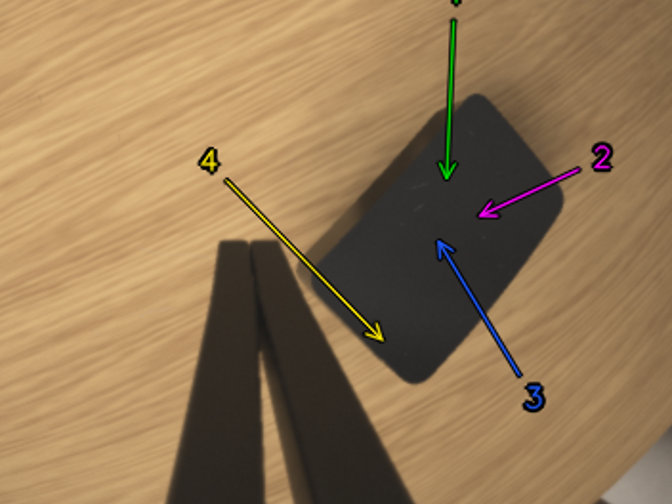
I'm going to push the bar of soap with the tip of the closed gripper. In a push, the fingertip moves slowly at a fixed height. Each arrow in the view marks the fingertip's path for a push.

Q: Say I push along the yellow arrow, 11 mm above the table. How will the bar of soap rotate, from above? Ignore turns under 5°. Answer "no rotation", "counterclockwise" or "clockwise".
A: counterclockwise
